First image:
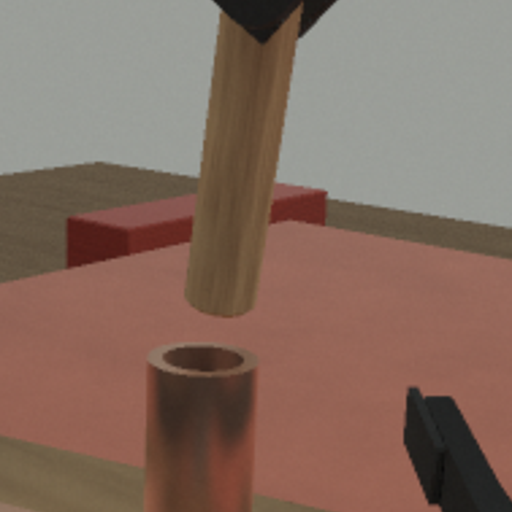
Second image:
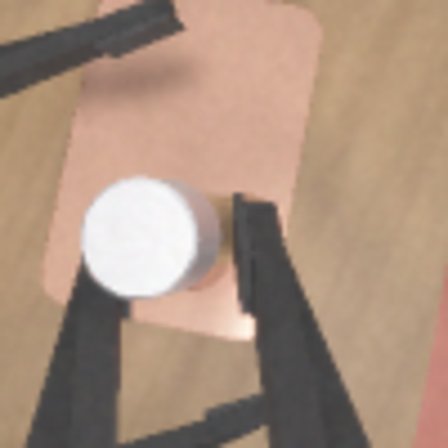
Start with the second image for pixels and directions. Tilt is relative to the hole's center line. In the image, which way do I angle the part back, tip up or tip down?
Tip down

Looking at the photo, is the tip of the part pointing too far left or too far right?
It's pointing too far right.

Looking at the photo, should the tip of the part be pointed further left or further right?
It should be pointed further left.

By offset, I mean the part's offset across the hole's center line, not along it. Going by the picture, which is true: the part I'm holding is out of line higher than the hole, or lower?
higher

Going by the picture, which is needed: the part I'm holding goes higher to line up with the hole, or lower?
lower

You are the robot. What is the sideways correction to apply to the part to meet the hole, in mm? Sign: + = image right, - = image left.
-13.9 mm
